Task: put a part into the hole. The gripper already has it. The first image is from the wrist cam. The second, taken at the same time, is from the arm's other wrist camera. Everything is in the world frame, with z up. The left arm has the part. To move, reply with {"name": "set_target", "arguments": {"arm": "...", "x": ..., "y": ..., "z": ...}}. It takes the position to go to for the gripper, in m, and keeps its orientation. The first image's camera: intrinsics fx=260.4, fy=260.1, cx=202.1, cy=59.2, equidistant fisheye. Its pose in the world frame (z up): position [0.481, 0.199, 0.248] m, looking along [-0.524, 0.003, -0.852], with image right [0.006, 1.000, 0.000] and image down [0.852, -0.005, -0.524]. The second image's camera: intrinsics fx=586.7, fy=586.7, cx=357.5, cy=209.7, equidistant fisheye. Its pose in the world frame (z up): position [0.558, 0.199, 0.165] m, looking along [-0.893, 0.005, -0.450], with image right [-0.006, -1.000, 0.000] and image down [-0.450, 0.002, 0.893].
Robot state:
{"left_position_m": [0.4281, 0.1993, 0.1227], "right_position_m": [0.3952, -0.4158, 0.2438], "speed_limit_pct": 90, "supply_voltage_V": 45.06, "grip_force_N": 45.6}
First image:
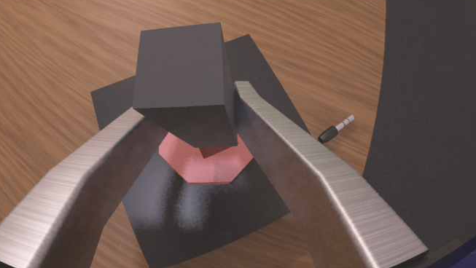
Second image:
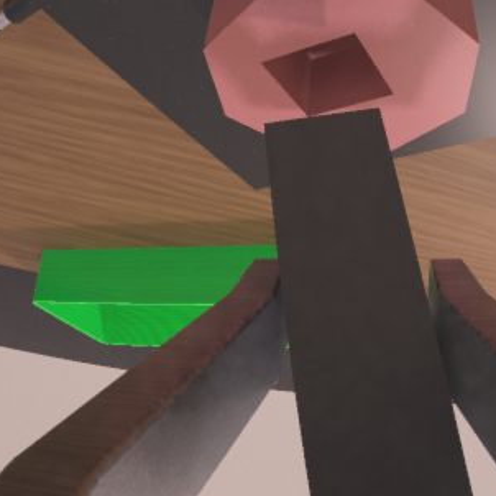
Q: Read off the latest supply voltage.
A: 45.06 V
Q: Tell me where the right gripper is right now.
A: [0.3952, -0.4158, 0.2438]
